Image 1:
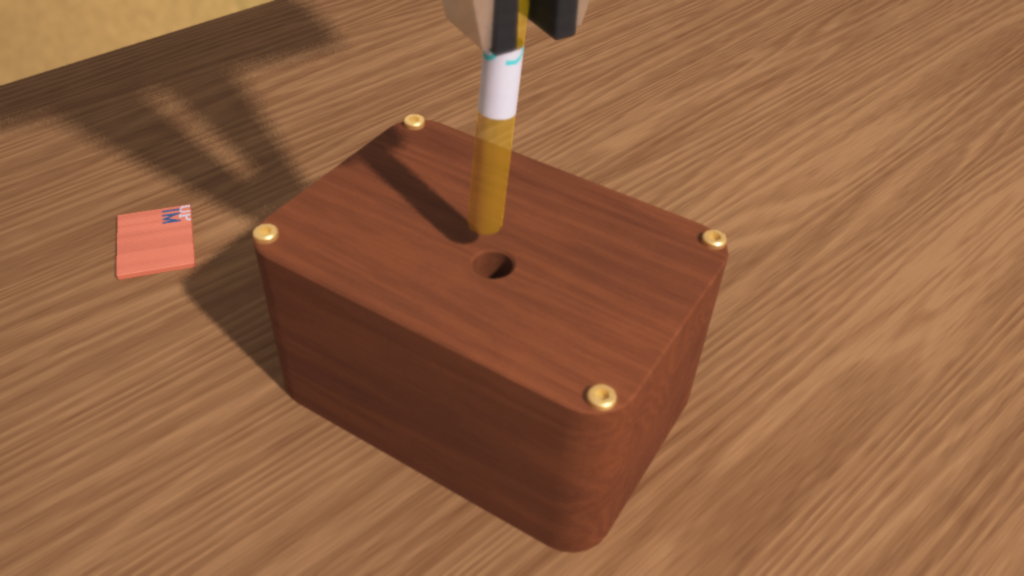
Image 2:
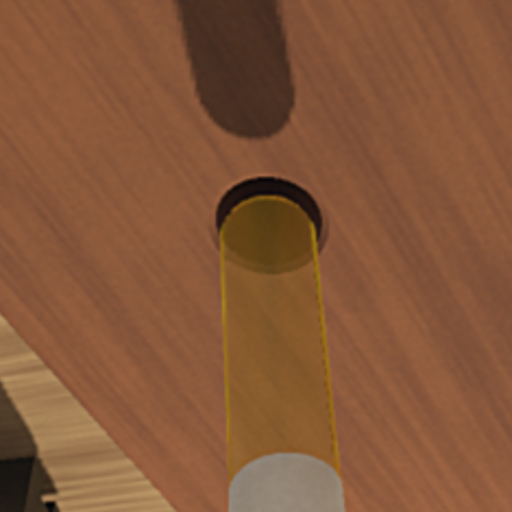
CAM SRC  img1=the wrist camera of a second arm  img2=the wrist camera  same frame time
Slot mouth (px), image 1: [492, 263]
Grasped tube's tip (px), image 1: [484, 225]
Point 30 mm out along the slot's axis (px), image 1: [495, 160]
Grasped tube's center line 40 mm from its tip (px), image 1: [500, 72]
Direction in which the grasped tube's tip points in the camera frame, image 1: [-0.11, 0.76, 0.65]
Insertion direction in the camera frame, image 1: [-0.04, 0.73, 0.69]
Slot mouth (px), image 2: [268, 225]
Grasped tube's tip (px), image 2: [267, 232]
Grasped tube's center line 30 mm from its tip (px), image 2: [285, 482]
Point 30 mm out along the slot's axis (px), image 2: [252, 460]
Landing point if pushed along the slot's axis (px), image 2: [271, 177]
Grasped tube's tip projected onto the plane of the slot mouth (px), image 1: [484, 250]

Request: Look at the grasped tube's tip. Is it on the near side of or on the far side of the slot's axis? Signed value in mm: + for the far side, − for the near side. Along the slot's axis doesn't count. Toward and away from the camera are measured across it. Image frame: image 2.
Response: -5.2

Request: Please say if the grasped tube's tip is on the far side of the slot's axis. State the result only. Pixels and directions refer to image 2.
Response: No

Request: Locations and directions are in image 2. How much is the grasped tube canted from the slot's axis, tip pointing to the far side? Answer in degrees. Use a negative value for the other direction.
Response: 1

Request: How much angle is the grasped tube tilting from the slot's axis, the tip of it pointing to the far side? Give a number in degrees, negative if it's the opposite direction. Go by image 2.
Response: 1

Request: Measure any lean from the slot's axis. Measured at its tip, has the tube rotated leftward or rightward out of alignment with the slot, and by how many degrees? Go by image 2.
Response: Leftward, 5°
